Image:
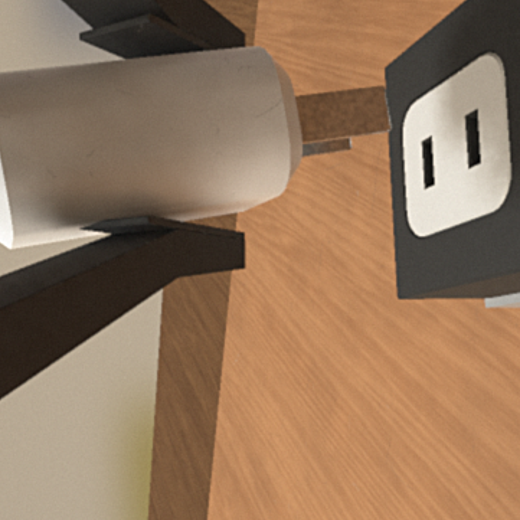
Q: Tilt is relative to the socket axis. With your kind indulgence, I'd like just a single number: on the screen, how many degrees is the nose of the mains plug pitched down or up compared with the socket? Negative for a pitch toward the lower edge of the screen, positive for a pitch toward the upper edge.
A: +9°

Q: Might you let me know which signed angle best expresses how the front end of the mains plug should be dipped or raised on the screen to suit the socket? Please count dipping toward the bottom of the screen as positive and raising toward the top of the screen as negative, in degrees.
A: +9°

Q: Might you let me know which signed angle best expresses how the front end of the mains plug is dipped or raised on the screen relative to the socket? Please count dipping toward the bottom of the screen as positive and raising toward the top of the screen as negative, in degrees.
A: -9°

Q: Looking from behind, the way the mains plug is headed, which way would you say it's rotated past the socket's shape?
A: Clockwise.

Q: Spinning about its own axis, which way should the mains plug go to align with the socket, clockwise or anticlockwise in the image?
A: It should go anticlockwise.

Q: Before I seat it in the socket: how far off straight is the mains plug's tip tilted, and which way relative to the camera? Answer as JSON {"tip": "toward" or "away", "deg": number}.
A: {"tip": "away", "deg": 3}

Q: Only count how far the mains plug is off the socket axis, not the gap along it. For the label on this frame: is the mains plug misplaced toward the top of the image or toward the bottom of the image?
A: Top

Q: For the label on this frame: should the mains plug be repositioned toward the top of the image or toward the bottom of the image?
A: Bottom
